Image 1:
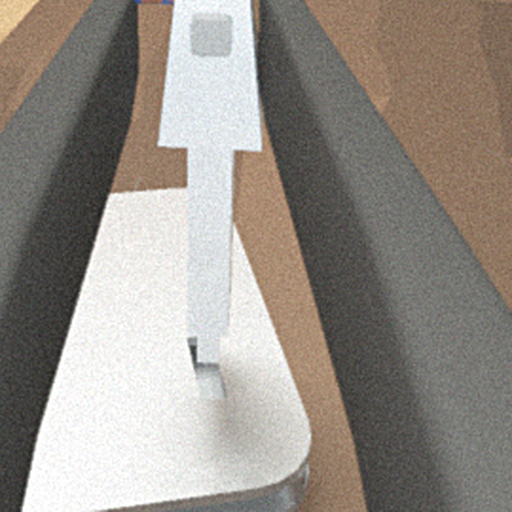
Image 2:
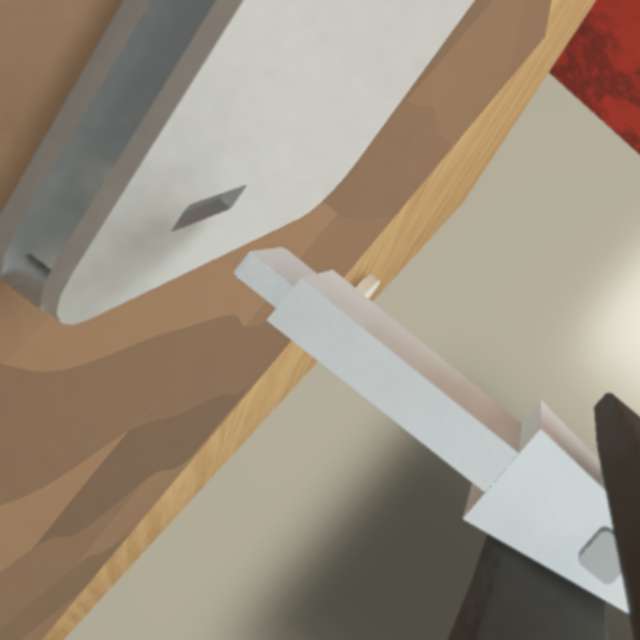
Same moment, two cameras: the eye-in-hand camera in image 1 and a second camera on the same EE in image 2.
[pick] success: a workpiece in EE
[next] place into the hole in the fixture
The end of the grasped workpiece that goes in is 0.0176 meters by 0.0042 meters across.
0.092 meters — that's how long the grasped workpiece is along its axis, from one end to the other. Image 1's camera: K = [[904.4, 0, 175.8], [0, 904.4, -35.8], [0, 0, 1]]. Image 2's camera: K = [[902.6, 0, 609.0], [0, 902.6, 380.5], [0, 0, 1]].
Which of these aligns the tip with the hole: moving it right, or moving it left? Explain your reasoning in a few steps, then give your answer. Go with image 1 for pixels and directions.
Tip at x=210, y=333, hole at x=206, y=366
Gap along the axis ≈ 11.0 mm
Pushed straight in, it lands at x=209, y=377
Its miss has a component of 3.8 px right
Scale that way ≈ 4.73 px/mm
Offset = 3.8 / 4.73 = 0.8 mm
Answer: Left
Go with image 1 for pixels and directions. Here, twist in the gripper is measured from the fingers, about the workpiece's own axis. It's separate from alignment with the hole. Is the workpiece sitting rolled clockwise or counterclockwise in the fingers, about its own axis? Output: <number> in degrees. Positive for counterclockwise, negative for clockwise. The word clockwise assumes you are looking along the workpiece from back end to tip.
-4
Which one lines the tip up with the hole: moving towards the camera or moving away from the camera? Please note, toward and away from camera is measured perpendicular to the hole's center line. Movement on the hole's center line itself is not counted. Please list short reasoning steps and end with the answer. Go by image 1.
Image 1: tip at x=210, y=333, hole at x=206, y=366
Image 2: tip at x=259, y=259, hole at x=210, y=207
Let g be the gap along the axis, d the offset away from image 1's camera, and s the offset to the right in image 1
s ≈ 0.8 mm
In image 1 it looks 6.2 mm out along the axis: 0.75 g + 0.67 d = 6.2
In image 2 it looks 9.9 mm out along the axis: 0.97 g + 0.24 d + 0.07 s = 9.9
Solving: g = 10.9 mm, d = -2.9 mm
Answer: Away
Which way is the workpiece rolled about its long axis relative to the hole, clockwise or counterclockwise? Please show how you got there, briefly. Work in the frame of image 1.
Across its tip, its midline runs from x=200, y=333 to x=220, y=334
Matched to the hole, that would run from x=200, y=334 to x=219, y=332
So it's rolled about 14° clockwise
Answer: Clockwise
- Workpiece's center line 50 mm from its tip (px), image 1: x=213, y=115
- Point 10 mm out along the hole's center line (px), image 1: x=206, y=327
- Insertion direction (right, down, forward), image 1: [0.00, 0.95, 0.31]
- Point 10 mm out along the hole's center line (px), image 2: x=263, y=249
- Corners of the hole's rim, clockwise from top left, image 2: x=188, y=204, x=248, y=183, x=231, y=209, x=169, y=233
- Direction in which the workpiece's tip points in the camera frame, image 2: [-0.75, -0.63, -0.17]
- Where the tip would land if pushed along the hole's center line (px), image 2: x=200, y=211
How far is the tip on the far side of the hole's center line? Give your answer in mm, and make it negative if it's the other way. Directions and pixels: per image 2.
-2.7
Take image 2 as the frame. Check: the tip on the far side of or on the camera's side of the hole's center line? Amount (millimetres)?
Camera's side, 2.7 mm
